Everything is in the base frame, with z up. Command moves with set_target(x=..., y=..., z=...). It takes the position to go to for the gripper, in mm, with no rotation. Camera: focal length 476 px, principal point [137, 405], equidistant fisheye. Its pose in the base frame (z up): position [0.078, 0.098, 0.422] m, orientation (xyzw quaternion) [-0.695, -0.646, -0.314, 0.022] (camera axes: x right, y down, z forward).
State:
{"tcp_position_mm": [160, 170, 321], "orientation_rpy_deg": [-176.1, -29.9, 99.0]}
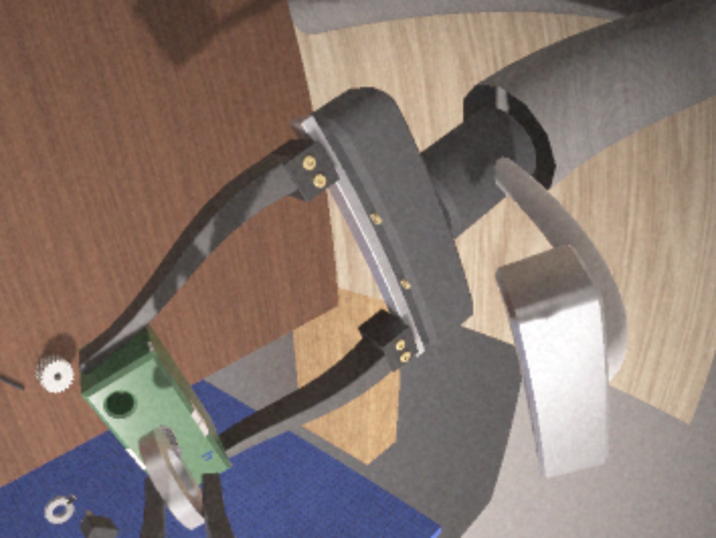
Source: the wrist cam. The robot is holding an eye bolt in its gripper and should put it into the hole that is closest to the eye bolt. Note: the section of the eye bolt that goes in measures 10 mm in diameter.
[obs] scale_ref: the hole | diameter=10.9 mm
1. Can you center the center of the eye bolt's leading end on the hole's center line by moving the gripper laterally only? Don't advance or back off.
set_target(x=157, y=158, z=317)
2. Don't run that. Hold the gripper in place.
set_target(x=160, y=170, z=321)
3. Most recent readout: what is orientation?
[-176.1, -29.9, 99.0]
